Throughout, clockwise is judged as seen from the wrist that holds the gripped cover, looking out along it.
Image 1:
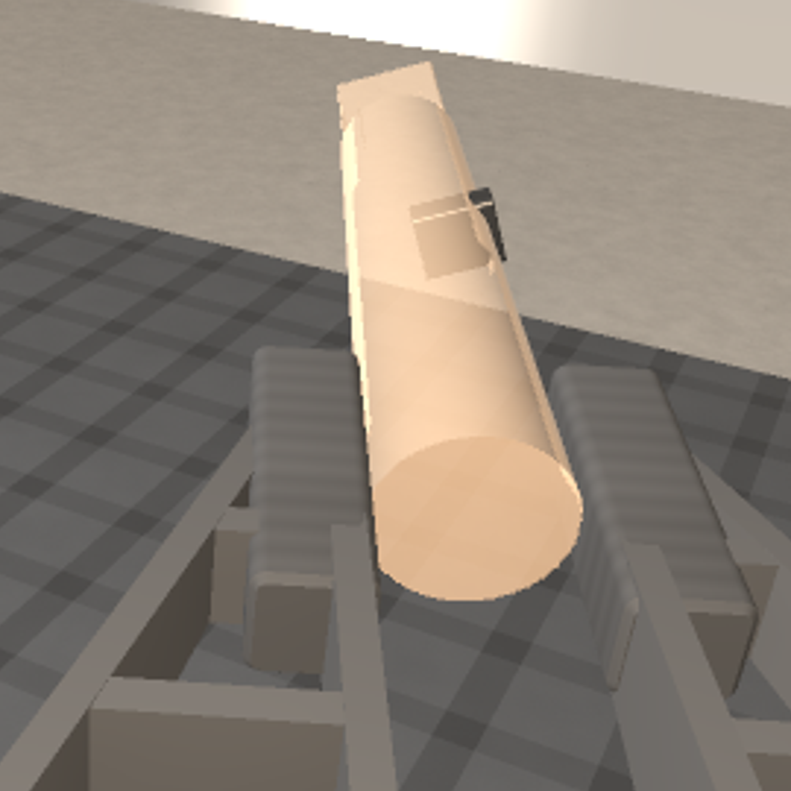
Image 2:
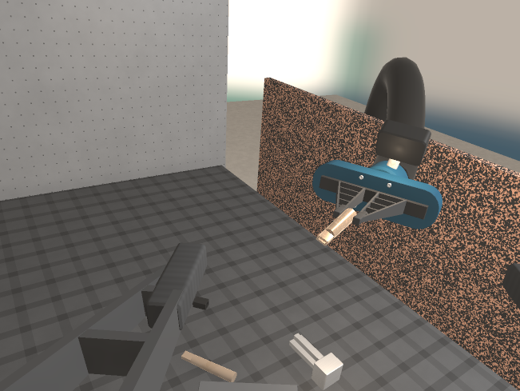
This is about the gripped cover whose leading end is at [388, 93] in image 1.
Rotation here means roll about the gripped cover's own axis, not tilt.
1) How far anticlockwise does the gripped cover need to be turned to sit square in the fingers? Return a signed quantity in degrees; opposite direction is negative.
-19.3

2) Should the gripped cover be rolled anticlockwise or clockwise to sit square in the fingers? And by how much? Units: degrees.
clockwise, 19.3°
